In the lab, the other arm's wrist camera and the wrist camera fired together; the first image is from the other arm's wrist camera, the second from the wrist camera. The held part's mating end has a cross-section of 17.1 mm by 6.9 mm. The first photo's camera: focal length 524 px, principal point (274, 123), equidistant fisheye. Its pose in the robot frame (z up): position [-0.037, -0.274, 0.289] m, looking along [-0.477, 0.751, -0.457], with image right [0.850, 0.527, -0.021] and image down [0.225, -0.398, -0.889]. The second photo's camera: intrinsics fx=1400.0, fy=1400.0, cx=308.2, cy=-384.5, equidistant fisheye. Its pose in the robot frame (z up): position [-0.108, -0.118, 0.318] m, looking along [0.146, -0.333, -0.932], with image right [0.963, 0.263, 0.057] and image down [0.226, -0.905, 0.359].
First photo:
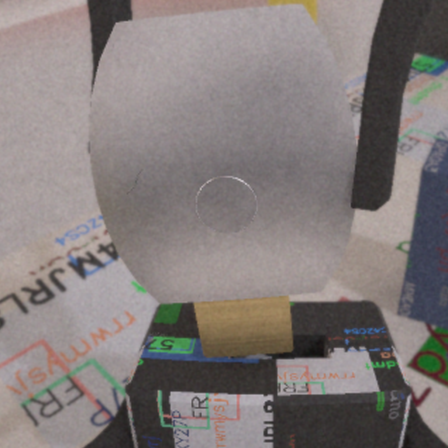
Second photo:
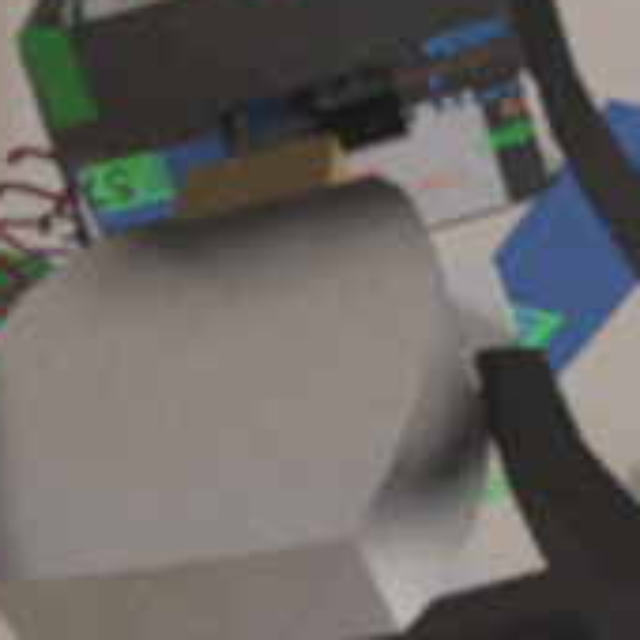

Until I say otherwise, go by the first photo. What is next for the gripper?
Tilt the held part's rear end 5 degrees right and 4 degrees farther from the camera, pivoting on its leading end. Move the held part 6 mm right and 4 mm farther from the camera. Then guide it straight in.
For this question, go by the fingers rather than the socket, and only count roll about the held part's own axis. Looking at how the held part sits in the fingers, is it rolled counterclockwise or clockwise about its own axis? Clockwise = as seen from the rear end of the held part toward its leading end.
counterclockwise
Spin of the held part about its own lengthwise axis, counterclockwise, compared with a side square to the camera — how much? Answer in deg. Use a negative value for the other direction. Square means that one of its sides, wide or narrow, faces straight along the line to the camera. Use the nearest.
-5
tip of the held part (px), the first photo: (248, 345)
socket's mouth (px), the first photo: (279, 345)
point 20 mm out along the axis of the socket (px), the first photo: (280, 257)
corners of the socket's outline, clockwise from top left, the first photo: (232, 332), (325, 332), (329, 357), (230, 357)
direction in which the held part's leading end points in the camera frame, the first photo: [0.08, 0.97, 0.23]
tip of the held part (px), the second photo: (270, 176)
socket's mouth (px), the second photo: (313, 124)
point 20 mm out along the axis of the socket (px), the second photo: (313, 209)
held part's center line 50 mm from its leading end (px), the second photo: (209, 497)
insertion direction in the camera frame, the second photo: [0.00, -0.06, 1.00]
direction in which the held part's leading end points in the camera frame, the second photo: [0.07, -0.16, 0.99]
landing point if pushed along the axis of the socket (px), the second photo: (270, 167)
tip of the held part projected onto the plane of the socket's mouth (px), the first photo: (249, 354)
